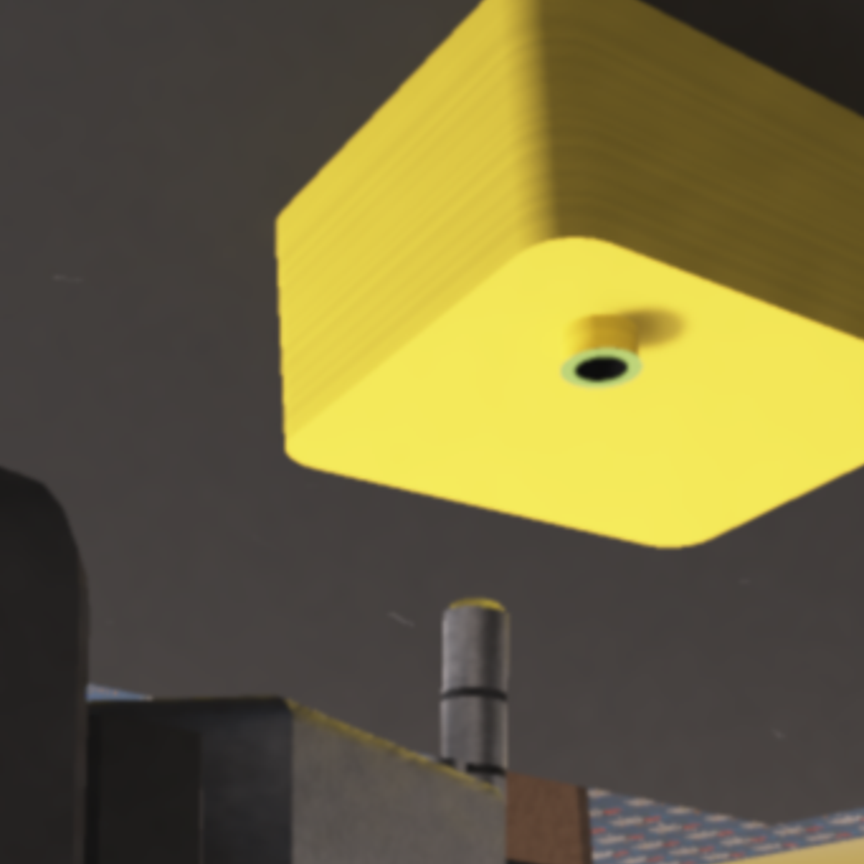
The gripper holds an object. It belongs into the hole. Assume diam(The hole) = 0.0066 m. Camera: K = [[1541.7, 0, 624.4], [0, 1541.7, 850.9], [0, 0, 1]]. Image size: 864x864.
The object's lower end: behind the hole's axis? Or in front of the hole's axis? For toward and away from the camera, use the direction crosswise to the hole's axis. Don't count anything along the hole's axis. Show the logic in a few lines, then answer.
Leading end at [476, 605], hole at [601, 368]
Gap along the axis ≈ 37.0 mm
Pushed straight in, it lands at [454, 263]
Its miss has a component of 113.5 px toward the viewer
Scale that way ≈ 4.57 px/mm
Offset = 113.5 / 4.57 = 24.8 mm
Final answer: In front
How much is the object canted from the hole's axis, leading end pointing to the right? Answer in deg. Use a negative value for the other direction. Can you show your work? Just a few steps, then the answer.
Leading end at [476, 605]
10 mm back along its center line: [474, 704]
If it were straight, that would be at [482, 702]
The difference has a component of 8.1 px to the left
At about 10.17 px/mm, that's 8.1 / 10.17 = 0.8 mm
Its rear end leans asin(0.8 / 10) = 5° that way, so its leading end points to the right
Final answer: 5
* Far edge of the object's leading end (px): [478, 611]
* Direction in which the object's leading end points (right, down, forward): [0.00, -0.99, 0.12]
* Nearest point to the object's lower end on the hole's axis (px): [625, 666]
